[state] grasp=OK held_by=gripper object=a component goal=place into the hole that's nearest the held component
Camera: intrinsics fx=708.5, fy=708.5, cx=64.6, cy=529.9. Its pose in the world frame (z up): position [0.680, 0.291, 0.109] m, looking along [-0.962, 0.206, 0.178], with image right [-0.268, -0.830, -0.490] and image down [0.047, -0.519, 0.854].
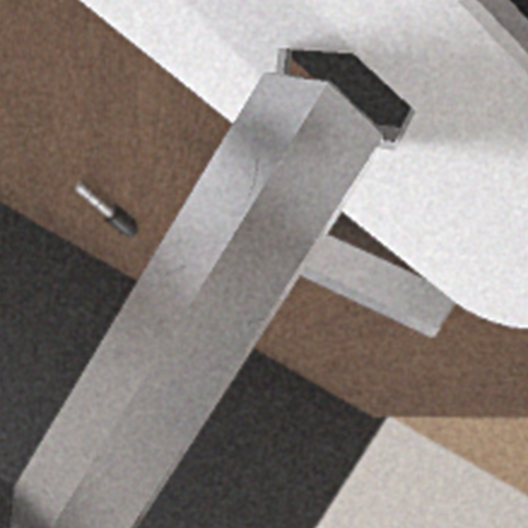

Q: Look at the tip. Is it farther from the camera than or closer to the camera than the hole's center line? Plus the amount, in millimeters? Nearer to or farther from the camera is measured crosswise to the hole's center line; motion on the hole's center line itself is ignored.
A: 0.6 mm closer

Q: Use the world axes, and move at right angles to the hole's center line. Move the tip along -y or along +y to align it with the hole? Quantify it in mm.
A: 1.3 mm -y

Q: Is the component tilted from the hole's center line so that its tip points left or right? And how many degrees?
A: 2.1° right

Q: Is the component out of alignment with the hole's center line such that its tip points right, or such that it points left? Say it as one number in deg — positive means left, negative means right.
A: -2.1

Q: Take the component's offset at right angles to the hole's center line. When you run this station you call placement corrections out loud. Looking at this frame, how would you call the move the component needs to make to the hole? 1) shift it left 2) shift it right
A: 2

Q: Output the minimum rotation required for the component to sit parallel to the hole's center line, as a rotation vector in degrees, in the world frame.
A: [2, 0, 0]

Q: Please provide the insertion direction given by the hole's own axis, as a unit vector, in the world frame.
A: [0.00, 0.00, -1.00]

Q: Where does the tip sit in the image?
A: [320, 118]

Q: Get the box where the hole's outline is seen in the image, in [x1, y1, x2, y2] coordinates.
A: [278, 53, 407, 146]

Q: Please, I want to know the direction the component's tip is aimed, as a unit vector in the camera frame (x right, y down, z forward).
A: [0.52, -0.83, -0.19]

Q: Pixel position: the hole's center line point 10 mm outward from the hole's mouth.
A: [308, 154]

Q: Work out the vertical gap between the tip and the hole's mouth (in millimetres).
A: 4.2

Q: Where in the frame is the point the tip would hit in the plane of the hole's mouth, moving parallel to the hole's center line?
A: [333, 96]

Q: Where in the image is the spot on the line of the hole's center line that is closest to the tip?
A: [326, 124]
